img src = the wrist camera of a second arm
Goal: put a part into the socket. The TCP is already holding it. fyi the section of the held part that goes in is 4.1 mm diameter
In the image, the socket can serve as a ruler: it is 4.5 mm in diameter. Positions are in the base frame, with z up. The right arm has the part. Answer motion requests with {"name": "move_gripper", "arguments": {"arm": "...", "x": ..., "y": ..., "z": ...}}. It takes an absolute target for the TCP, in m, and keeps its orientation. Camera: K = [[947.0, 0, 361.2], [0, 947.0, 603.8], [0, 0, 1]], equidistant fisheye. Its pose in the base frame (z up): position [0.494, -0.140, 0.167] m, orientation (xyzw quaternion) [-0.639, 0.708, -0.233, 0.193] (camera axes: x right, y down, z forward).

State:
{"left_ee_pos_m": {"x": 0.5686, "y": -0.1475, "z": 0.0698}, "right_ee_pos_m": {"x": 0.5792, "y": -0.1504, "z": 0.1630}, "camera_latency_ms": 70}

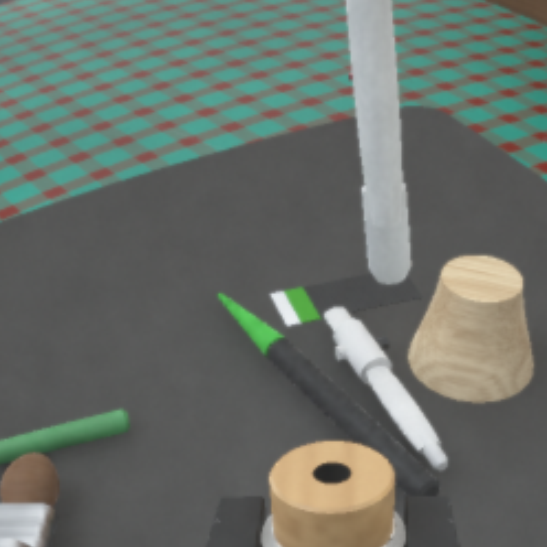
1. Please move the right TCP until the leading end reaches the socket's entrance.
{"name": "move_gripper", "arguments": {"arm": "right", "x": 0.5774, "y": -0.1446, "z": 0.1374}}
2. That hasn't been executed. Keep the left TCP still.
{"name": "move_gripper", "arguments": {"arm": "left", "x": 0.5686, "y": -0.1475, "z": 0.0698}}
